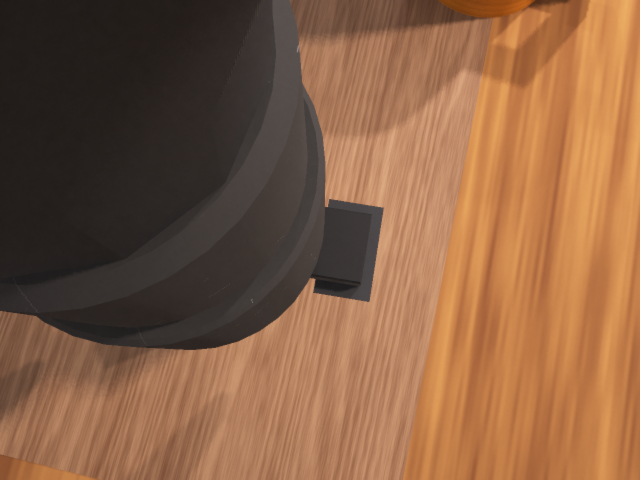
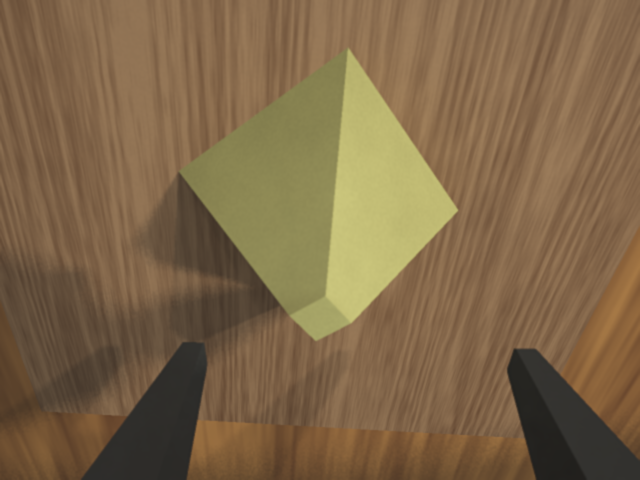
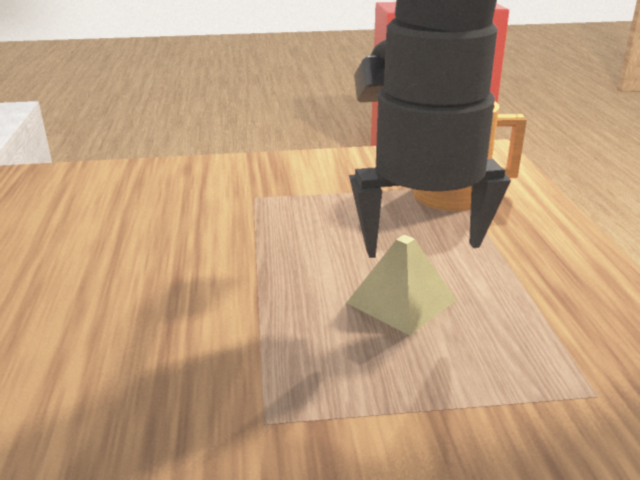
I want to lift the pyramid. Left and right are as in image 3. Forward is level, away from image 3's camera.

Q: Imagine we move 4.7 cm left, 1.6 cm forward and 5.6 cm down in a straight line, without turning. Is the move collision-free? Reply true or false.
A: false
